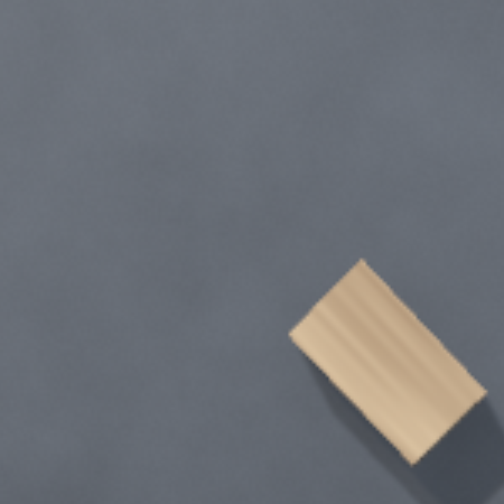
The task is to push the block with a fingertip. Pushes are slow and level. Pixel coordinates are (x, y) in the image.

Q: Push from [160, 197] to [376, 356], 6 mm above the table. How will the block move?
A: It slides along with almost no turn.
